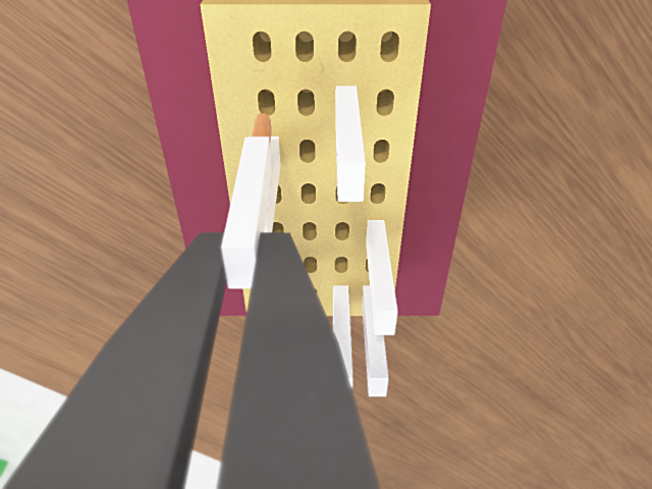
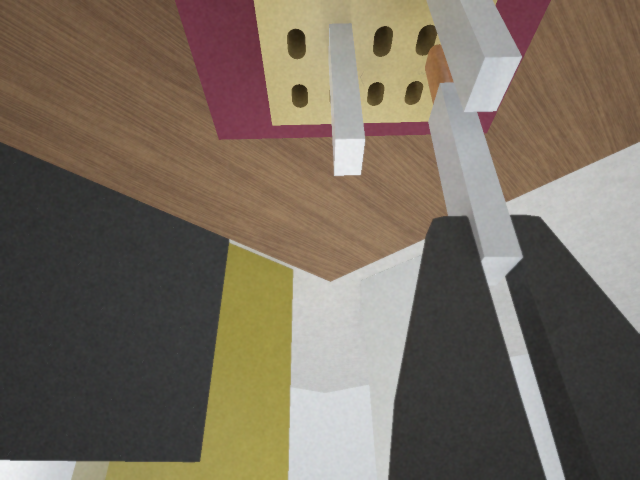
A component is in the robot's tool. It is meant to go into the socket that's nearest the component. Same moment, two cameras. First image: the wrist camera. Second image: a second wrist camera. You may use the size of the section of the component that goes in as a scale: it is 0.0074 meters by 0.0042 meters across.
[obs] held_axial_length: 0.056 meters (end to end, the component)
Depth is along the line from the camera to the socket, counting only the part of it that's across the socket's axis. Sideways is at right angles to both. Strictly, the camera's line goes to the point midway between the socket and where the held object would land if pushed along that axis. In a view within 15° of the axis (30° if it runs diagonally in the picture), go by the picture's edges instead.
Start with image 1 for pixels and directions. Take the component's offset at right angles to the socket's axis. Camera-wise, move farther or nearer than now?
Nearer
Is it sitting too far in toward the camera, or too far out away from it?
Too far out away from it
